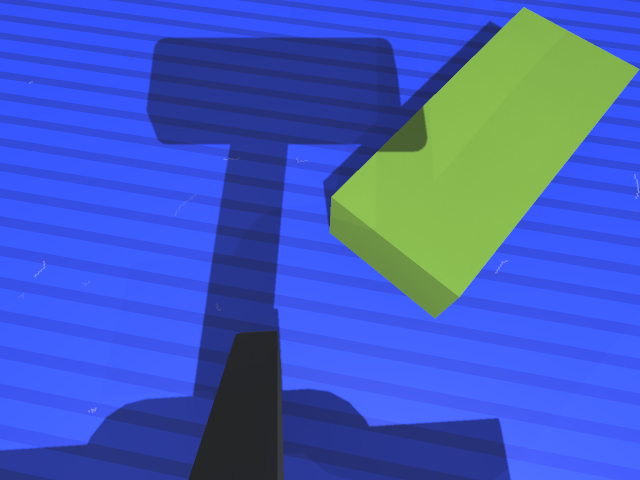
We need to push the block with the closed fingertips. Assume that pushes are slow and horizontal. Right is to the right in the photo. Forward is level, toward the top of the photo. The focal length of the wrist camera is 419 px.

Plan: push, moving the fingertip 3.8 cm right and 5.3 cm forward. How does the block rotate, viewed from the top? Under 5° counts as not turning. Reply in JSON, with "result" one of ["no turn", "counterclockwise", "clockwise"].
{"result": "clockwise"}

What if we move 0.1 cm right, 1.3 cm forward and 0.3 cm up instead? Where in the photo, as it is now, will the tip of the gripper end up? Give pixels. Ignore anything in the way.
[264, 289]

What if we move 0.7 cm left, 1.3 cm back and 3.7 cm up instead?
[182, 384]
